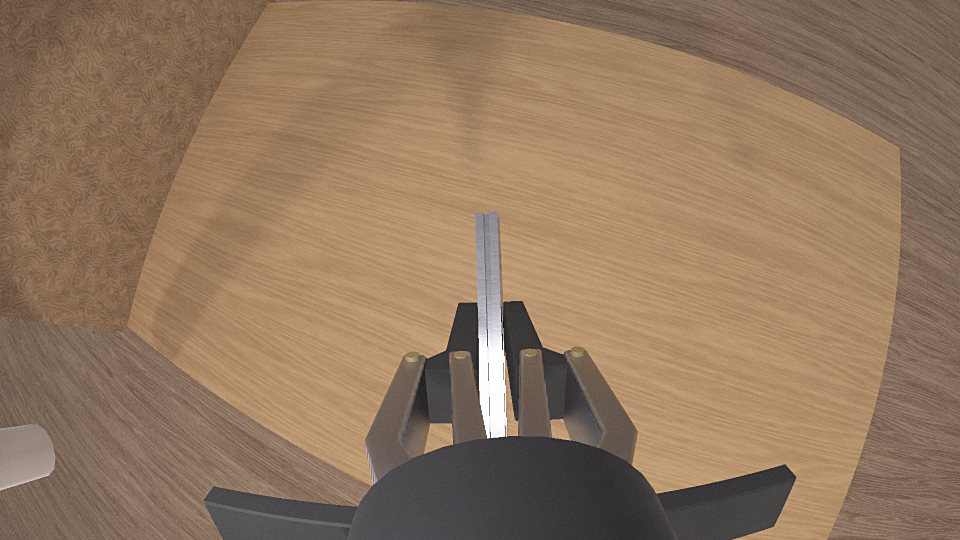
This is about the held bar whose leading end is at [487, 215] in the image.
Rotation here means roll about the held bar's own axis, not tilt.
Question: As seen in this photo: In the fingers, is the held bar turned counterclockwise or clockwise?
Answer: counterclockwise
